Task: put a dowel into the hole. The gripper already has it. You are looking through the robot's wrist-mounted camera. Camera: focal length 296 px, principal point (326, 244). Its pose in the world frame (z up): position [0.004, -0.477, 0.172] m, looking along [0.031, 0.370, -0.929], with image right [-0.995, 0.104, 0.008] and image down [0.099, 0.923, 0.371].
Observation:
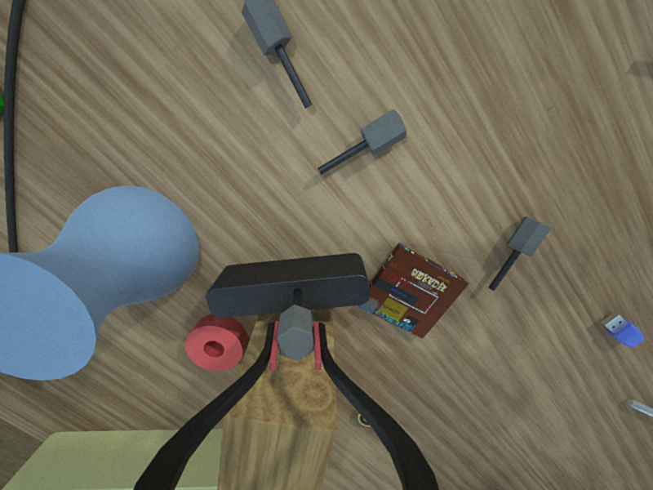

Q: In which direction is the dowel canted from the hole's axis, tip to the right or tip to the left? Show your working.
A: Tip at (297, 293)
50 mm back along its center line: (296, 341)
If it were straight, that would be at (288, 353)
The difference has a component of 6.0 px to the right
At about 2.32 px/mm, that's 6.0 / 2.32 = 2.6 mm
Its tail end leans asin(2.6 / 50) = 3° that way, so its tip points to the left
Answer: Left
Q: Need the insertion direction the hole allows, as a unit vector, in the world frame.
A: [0.00, 0.00, -1.00]
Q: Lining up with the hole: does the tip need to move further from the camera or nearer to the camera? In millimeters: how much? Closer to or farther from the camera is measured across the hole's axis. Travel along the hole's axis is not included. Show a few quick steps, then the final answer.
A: Tip at (297, 293), hole at (297, 292)
Gap along the axis ≈ 0.4 mm
Pushed straight in, it lands at (297, 292)
Its miss has a component of 0.0 px nearer to the camera
Scale that way ≈ 1.46 px/mm
Offset = 0.0 / 1.46 = 0.0 mm
Answer: 0.0 mm
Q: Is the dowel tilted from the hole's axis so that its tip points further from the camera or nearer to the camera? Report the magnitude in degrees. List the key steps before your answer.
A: Tip at (297, 293)
50 mm back along its center line: (296, 341)
If it were straight, that would be at (288, 353)
The difference has a component of 12.3 px nearer to the camera
At about 1.85 px/mm, that's 12.3 / 1.85 = 6.6 mm
Its tail end leans asin(6.6 / 50) = 8° that way, so its tip points further from the camera
Answer: Further, 8°
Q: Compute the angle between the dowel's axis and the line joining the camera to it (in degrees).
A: 24°
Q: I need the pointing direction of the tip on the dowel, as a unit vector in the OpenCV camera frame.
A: [-0.08, -0.25, 0.96]
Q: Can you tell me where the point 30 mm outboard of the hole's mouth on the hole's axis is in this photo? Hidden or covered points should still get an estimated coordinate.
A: (292, 324)
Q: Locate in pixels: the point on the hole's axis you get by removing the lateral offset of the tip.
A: (297, 293)
